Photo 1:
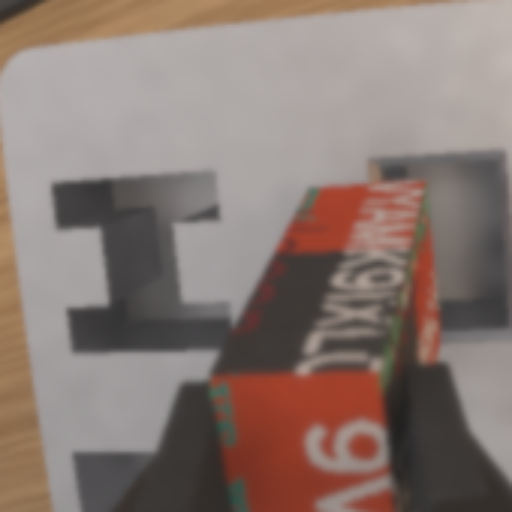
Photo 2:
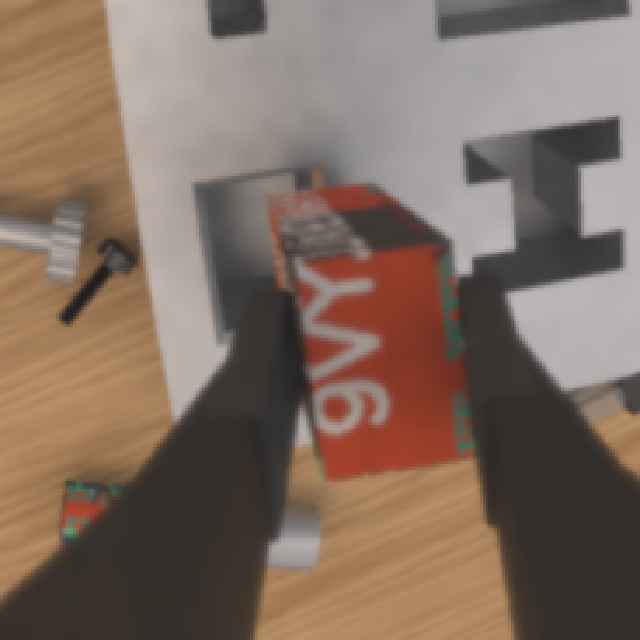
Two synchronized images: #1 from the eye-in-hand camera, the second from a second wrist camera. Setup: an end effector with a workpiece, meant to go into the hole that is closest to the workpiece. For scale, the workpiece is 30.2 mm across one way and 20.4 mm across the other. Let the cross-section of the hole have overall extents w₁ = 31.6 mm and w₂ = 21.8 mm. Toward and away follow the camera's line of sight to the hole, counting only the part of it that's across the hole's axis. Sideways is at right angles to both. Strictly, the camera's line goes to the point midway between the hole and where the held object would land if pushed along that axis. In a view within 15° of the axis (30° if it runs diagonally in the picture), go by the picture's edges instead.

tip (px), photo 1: (376, 264)
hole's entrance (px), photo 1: (443, 250)
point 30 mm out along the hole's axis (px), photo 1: (417, 283)
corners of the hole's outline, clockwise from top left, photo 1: (377, 168), (496, 160), (508, 331), (392, 336)
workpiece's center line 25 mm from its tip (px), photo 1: (358, 322)
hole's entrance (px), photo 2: (267, 256)
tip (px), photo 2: (329, 265)
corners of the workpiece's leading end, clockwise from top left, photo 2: (266, 195), (372, 182), (390, 333), (286, 347)
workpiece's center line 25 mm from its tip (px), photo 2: (344, 291)
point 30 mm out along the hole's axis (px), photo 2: (291, 313)
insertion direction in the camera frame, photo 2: [-0.23, -0.22, 0.95]
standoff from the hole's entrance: 10.9 mm
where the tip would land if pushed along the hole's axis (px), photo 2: (318, 247)
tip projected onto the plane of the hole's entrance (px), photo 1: (387, 253)

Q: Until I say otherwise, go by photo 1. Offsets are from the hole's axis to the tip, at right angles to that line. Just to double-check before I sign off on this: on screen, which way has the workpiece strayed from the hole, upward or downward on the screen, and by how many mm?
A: Downward, 1.1 mm

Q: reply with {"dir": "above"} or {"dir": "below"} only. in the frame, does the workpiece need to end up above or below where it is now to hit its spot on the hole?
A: {"dir": "above"}

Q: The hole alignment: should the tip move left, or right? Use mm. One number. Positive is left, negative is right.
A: -10.4

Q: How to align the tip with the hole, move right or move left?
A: right

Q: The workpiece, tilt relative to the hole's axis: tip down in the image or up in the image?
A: up

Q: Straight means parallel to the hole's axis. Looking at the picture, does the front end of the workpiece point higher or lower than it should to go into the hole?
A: higher

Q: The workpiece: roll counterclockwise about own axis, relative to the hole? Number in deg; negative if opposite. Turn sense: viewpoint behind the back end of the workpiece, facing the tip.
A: -1

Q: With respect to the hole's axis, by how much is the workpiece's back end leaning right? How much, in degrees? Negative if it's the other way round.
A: 5
